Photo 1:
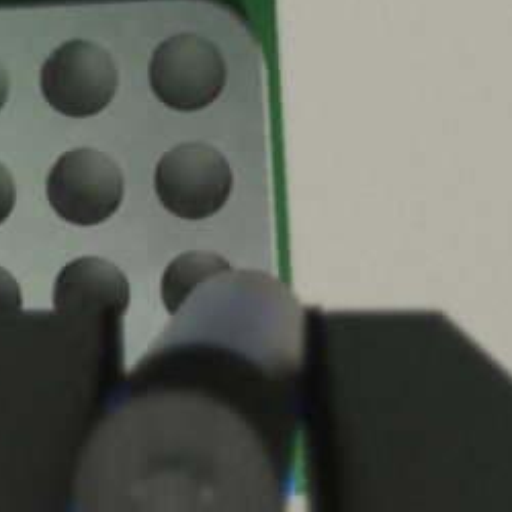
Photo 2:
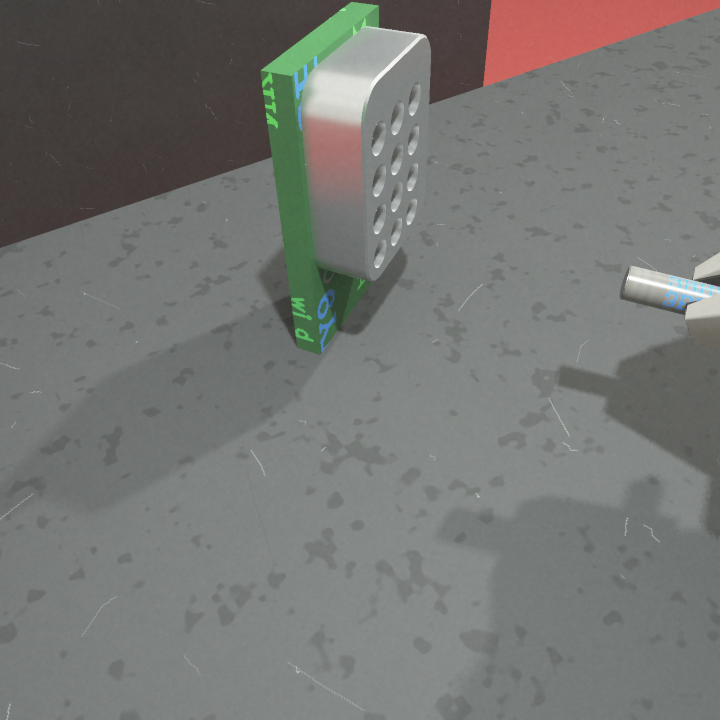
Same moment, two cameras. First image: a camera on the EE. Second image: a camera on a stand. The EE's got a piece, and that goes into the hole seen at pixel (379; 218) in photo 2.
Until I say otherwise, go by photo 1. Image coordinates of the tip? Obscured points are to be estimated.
(243, 335)
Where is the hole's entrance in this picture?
(193, 180)
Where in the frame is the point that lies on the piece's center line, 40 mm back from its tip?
(184, 472)
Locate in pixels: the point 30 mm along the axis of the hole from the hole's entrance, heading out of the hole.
(189, 212)
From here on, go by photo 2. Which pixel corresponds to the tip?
(624, 282)
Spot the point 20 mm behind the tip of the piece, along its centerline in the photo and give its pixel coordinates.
(692, 298)
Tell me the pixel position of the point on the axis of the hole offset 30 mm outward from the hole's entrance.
(461, 238)
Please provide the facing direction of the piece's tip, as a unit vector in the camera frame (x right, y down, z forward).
[-0.94, -0.27, 0.21]
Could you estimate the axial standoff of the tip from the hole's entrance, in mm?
83.9 mm
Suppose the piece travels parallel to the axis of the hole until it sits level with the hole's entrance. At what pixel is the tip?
(373, 221)
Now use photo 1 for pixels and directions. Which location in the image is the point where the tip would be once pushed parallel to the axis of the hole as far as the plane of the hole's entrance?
(230, 192)
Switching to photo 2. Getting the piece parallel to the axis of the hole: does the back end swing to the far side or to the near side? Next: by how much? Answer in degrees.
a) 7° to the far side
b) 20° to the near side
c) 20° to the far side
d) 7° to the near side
d
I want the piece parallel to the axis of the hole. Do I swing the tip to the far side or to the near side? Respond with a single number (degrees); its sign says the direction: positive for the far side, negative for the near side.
+7
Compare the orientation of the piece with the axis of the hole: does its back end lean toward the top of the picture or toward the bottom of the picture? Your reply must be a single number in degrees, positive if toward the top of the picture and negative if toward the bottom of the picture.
0
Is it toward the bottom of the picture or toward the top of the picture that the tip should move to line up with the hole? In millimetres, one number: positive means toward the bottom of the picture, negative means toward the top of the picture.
-1.5
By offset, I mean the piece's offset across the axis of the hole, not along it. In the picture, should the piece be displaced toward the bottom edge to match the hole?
No
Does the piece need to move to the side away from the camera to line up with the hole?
Yes
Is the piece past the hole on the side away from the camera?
No
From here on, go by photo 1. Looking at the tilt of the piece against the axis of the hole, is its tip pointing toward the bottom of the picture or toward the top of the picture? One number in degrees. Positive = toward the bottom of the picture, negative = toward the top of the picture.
+4
